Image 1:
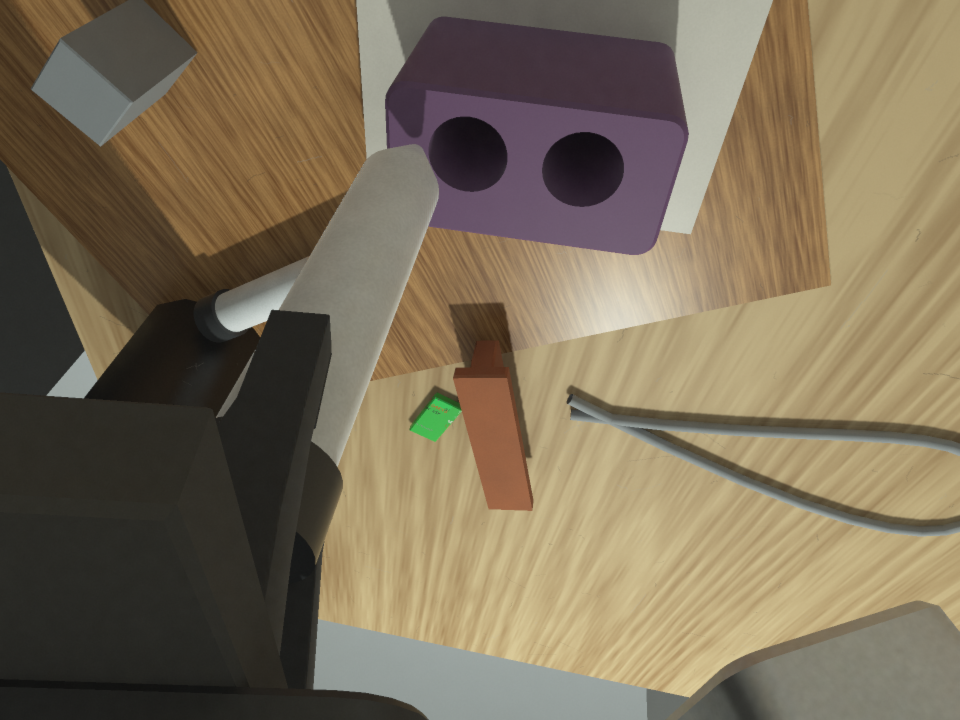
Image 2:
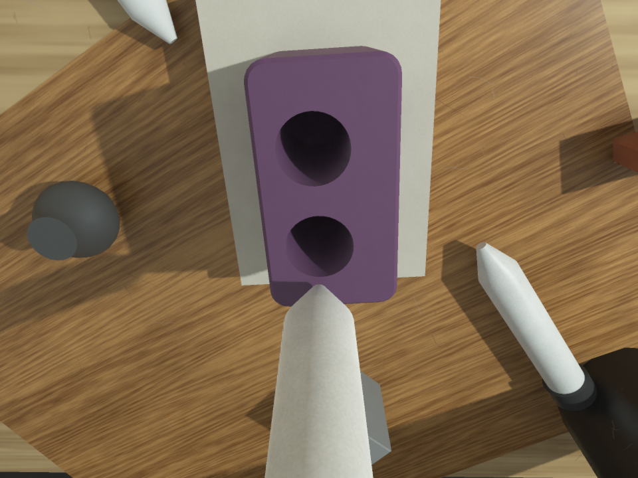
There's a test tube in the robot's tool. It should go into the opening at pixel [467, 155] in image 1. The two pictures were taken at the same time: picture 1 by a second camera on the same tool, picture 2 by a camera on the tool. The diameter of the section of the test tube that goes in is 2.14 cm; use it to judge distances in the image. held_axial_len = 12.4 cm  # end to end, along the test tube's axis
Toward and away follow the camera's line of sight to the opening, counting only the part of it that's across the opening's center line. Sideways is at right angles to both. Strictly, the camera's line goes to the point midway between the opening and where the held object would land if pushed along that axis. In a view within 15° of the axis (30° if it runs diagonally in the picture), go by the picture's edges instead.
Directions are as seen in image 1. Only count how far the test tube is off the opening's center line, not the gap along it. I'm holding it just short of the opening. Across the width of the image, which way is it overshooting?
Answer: To the left.

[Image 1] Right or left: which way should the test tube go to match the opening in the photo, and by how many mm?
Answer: Right, 14.0 mm

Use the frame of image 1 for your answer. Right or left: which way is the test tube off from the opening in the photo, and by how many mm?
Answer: Left, 14.0 mm
